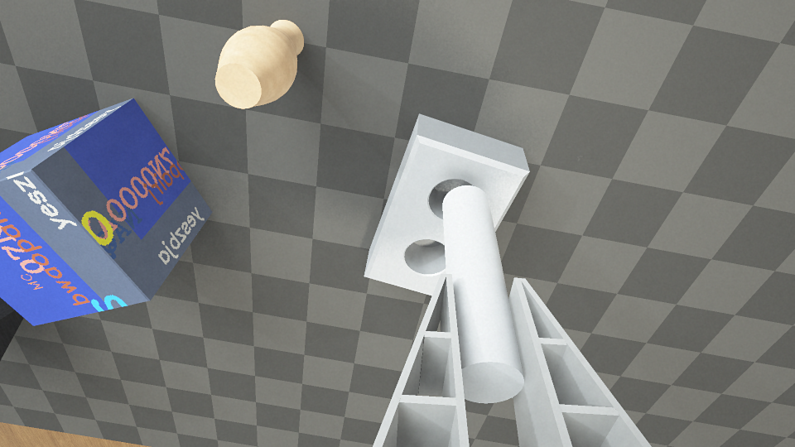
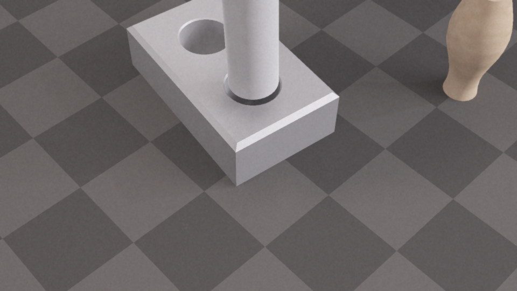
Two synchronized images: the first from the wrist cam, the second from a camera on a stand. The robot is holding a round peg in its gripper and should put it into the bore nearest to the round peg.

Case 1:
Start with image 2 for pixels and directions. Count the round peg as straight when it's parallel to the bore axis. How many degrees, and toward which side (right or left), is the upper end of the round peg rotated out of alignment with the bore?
1.9° to the left
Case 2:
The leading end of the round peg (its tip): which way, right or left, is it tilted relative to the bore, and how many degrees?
Right, 1.9°
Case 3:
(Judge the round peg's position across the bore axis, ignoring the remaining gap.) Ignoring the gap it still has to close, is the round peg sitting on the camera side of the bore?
Yes
